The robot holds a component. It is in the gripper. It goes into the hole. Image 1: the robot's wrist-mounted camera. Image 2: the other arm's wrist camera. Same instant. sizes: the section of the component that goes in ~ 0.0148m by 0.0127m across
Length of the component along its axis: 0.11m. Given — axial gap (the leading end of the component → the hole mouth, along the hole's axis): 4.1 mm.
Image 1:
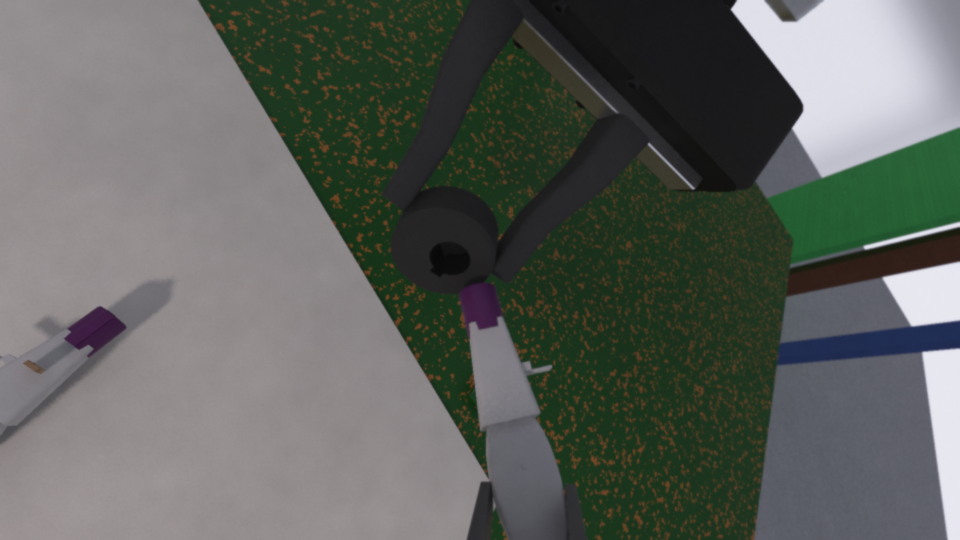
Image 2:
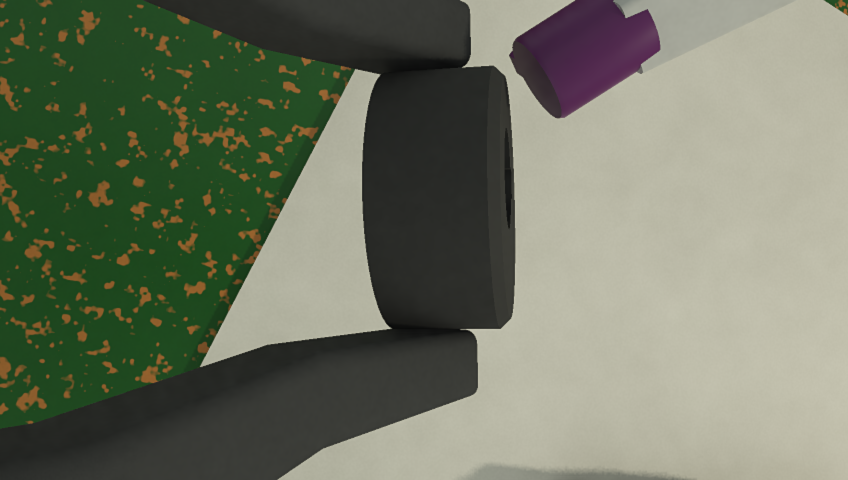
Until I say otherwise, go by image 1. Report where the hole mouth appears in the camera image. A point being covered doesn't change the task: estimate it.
(449, 258)
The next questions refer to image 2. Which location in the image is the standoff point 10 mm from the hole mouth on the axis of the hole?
(583, 175)
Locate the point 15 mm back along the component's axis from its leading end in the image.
(628, 21)
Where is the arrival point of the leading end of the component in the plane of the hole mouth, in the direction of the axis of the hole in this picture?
(506, 82)
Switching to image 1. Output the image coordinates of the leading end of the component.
(477, 290)
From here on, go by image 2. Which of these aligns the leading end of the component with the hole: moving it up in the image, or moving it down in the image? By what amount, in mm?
Down, 13.0 mm
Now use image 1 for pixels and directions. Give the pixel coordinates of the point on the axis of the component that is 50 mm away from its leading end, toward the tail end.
(515, 446)
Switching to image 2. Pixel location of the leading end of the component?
(536, 80)
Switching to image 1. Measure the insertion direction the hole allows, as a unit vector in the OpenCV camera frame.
[0.10, -0.61, 0.78]
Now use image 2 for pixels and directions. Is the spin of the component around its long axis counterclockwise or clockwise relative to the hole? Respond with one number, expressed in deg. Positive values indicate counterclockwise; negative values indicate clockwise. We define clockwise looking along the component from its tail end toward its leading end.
+38
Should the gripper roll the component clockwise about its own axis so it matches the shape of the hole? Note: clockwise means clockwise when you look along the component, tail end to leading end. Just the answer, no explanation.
Yes
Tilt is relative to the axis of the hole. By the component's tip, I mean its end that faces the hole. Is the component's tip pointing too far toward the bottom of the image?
Yes
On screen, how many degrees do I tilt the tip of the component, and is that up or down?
29°, up
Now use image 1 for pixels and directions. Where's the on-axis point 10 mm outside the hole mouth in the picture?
(444, 277)
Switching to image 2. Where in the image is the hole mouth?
(507, 178)
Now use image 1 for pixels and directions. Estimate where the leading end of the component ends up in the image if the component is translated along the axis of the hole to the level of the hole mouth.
(478, 283)
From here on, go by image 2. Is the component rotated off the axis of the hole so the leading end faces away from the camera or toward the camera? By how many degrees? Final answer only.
Toward, 15°
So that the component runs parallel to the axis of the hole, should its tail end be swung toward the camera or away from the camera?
Toward
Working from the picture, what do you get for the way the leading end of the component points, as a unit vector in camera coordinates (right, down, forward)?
[-0.84, 0.54, 0.00]
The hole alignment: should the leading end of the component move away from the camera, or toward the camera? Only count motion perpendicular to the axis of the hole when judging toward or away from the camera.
Toward
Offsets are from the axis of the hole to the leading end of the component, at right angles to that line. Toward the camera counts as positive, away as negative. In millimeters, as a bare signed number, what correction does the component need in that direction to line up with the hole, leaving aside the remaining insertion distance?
3.6
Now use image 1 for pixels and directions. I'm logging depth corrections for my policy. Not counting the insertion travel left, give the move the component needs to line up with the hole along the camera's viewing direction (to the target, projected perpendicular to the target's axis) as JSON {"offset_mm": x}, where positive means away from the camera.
{"offset_mm": -7.7}
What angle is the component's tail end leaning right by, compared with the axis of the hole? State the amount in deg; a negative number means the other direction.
+23
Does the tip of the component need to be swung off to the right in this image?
Yes.
